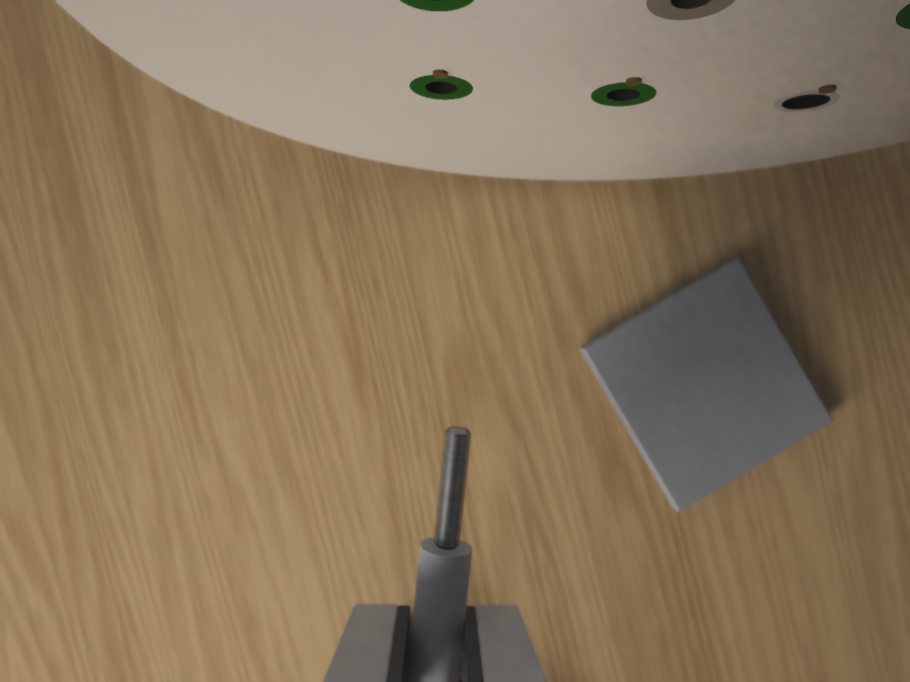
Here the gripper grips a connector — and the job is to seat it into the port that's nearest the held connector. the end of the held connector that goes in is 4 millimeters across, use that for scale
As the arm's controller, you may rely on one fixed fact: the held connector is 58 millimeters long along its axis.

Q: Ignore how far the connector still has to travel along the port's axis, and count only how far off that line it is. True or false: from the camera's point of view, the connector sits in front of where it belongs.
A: False
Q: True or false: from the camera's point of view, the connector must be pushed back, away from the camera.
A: False
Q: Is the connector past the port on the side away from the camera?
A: Yes
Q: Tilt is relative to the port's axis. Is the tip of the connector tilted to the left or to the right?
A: The tip is tilted to the right.
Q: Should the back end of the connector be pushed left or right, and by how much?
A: Right, 3°
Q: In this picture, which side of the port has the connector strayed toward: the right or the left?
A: It has strayed toward the right.
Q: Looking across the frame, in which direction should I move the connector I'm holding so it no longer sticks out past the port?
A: To the left.
